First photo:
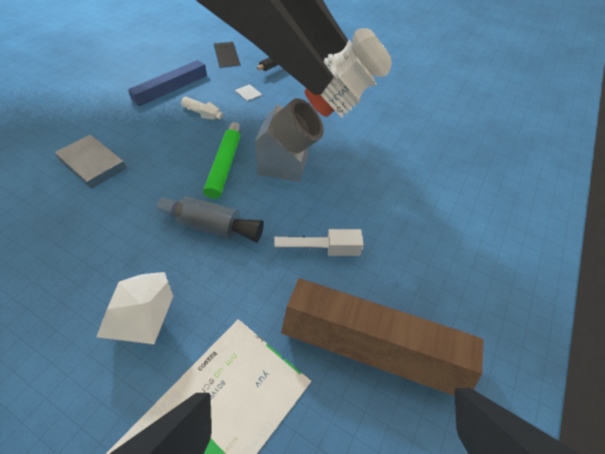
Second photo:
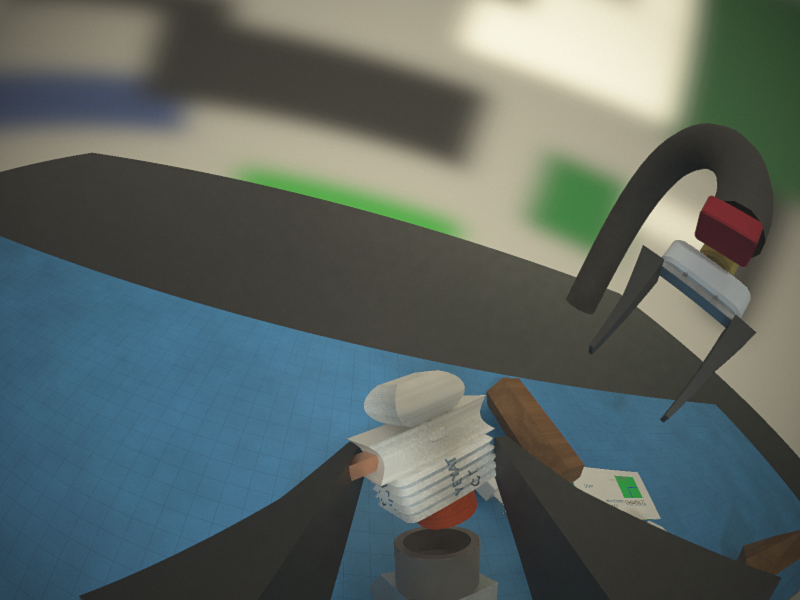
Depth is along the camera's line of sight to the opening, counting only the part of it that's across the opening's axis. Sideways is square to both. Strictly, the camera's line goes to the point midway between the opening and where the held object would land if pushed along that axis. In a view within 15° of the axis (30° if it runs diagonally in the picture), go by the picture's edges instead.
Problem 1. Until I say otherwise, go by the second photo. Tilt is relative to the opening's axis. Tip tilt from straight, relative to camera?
9° away from the camera.
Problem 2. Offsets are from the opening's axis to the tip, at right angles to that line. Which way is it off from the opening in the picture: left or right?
Right
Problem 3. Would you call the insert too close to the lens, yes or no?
Yes
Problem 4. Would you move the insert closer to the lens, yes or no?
No
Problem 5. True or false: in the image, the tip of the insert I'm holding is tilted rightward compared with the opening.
True
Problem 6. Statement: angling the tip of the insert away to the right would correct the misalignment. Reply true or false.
false
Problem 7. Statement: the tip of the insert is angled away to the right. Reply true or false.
true
